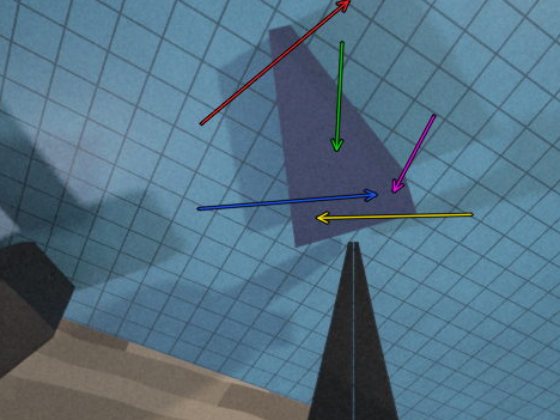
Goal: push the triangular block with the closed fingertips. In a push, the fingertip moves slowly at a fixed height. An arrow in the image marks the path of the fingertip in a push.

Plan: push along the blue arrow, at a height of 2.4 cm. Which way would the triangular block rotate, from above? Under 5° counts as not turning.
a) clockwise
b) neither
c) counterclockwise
c
